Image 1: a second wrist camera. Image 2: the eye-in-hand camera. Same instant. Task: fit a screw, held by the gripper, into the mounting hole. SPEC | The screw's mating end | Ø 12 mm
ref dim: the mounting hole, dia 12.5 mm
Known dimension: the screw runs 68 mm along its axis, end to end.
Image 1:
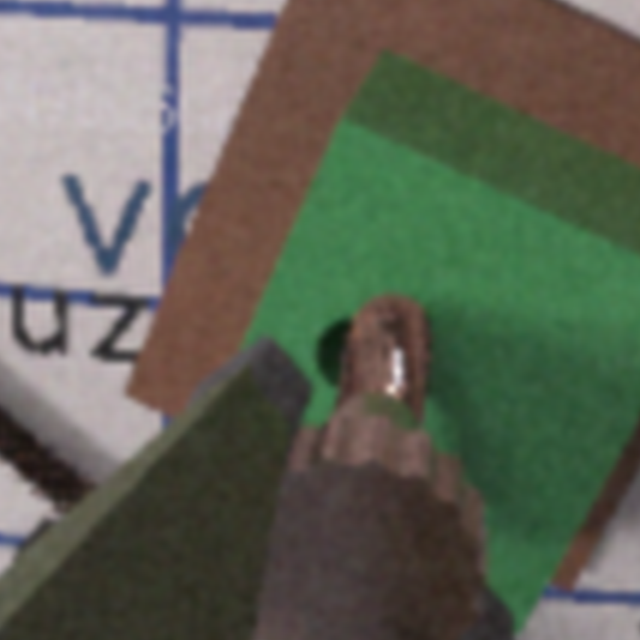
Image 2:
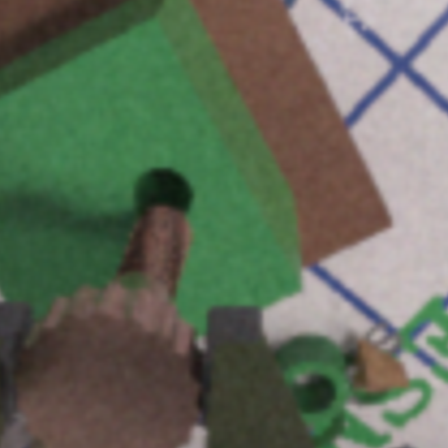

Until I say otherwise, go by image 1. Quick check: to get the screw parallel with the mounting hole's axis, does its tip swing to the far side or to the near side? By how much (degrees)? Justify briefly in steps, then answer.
Tip at [392, 329]
50 mm back along its center line: [365, 495]
If it were straight, that would be at [352, 479]
The difference has a component of 11.3 px to the far side
At about 7.6 px/mm, that's 11.3 / 7.6 = 1.5 mm
Its back end leans asin(1.5 / 50) = 2° that way, so its tip points to the near side
So: Far side, 2°
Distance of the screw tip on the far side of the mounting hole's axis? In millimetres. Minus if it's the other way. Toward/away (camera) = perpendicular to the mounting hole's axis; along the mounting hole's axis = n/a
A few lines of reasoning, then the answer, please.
Image 1: tip at [392, 329], mounting hole at [355, 356]
Image 2: tip at [164, 231], mounting hole at [162, 196]
Let g be the gap along the axis, d the offset away from image 1's camera, and s the offset to the right in image 1
s ≈ 4.1 mm
In image 1 it looks -5.5 mm out along the axis: 0.39 g + 0.92 d - 0.02 s = -5.5
In image 2 it looks 7.2 mm out along the axis: 0.35 g - 0.61 d + 0.71 s = 7.2
Solving: g = 1.1 mm, d = -6.4 mm
So: -6.4
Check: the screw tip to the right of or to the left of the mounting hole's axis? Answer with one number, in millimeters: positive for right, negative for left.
4.1
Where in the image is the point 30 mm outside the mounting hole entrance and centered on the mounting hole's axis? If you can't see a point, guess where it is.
[328, 440]
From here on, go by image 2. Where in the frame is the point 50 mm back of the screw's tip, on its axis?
[125, 343]
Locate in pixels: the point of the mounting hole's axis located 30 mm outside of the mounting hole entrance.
[149, 252]
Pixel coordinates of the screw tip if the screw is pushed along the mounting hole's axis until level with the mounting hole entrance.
[164, 230]
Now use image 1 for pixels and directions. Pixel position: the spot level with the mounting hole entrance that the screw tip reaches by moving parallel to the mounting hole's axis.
[393, 326]
